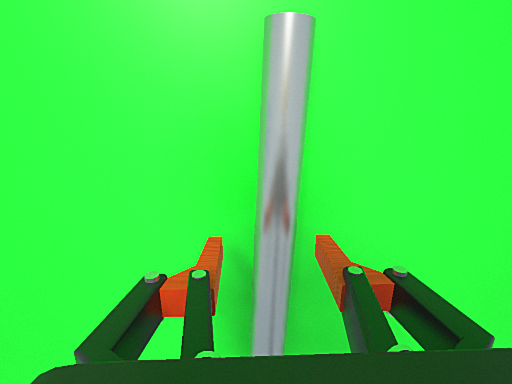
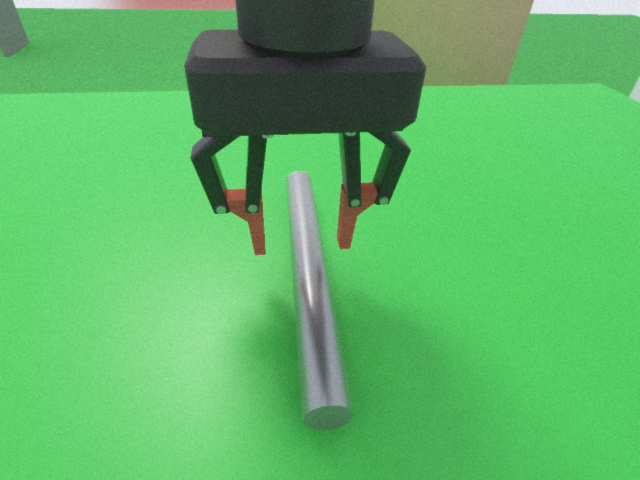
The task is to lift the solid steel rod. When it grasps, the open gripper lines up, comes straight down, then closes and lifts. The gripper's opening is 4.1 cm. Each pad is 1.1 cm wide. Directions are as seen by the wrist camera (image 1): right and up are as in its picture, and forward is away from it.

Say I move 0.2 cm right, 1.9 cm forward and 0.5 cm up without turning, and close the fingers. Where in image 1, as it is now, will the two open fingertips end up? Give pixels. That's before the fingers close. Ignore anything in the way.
(231, 230) and (312, 228)

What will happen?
It's held firmly, and lifts cleanly.
